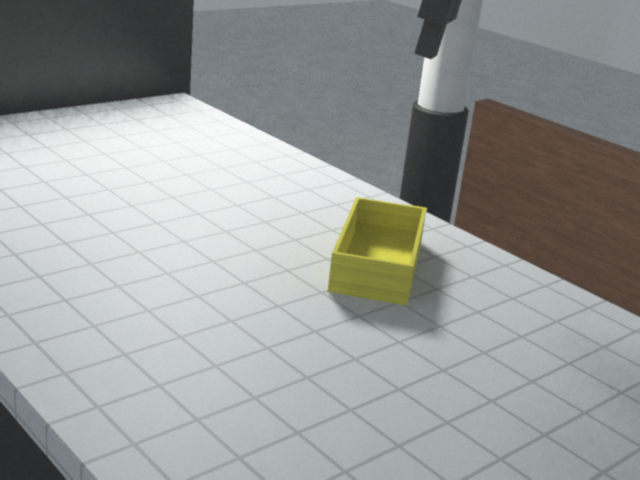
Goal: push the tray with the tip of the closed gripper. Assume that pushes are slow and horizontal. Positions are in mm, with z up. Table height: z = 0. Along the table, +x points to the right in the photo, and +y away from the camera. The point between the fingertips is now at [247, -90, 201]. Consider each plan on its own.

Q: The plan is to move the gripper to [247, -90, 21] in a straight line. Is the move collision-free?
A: Yes

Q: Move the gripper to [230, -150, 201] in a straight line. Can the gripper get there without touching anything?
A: Yes

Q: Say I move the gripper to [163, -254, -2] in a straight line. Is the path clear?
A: No

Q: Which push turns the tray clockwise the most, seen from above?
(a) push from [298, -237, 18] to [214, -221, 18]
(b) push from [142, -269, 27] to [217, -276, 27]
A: (a)

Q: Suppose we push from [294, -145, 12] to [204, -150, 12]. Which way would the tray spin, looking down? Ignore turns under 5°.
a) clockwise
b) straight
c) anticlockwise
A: c
